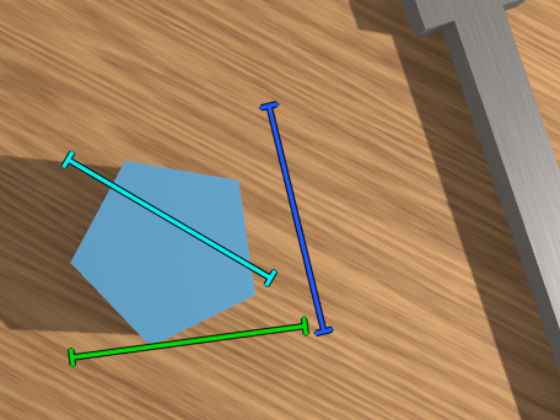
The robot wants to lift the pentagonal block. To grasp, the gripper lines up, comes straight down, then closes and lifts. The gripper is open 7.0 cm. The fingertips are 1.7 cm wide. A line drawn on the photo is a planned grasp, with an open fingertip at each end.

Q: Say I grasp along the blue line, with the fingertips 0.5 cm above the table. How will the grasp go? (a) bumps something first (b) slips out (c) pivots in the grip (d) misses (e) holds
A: d
